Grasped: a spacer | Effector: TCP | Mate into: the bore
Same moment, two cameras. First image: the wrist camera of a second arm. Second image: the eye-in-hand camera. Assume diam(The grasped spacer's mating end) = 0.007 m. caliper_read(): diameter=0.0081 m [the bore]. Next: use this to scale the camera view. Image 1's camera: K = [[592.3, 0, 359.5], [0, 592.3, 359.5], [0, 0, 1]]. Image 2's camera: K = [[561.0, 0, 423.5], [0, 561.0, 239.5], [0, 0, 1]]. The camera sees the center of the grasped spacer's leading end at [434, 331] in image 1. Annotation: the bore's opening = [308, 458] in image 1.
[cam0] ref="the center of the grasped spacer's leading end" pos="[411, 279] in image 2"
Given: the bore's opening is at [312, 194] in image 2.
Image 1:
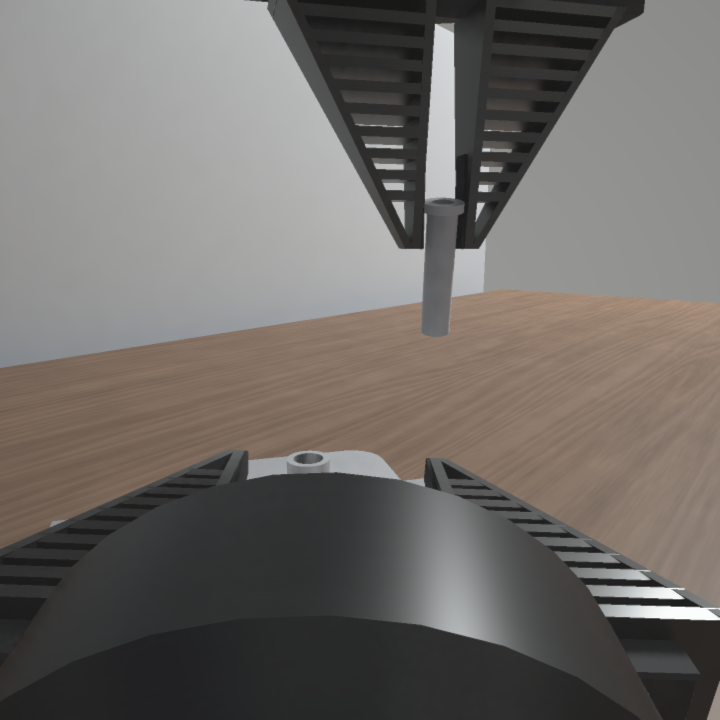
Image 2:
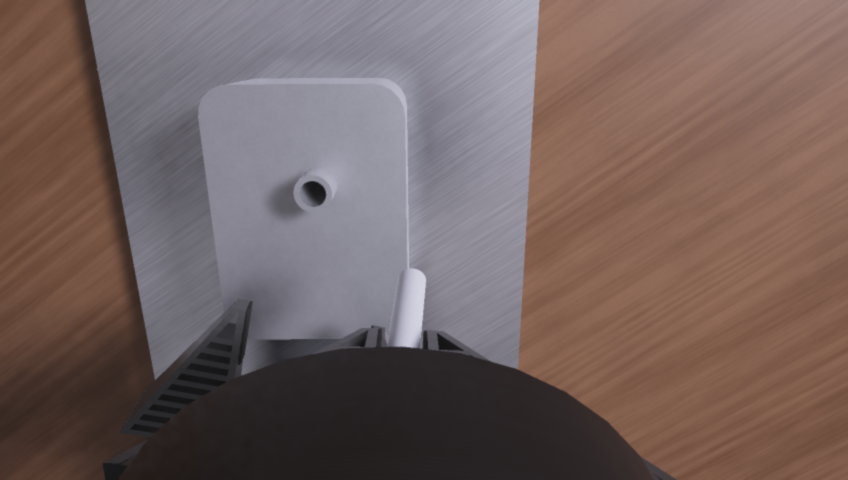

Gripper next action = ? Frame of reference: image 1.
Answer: Swing the spacer's rear end 15° away from the viewer, pivoting on its tip. Shift the spacer 32.4 mm to the left and 4.1 mm away from the viewer. Then push it straight in.
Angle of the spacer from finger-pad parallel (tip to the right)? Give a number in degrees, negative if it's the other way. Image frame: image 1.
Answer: +3
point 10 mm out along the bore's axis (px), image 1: [307, 422]
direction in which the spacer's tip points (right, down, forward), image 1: [0.00, 0.89, 0.45]
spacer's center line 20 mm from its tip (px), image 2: [404, 335]
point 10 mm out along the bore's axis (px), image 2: [306, 202]
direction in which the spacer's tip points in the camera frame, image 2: [0.06, -0.55, 0.83]
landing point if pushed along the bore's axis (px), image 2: [412, 235]
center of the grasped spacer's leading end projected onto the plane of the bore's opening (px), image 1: [431, 465]
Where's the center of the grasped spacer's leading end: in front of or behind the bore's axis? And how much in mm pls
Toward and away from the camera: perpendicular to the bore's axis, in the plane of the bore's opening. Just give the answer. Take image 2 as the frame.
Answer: behind, 3.0 mm
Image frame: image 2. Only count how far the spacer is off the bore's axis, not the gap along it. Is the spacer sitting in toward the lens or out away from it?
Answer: out
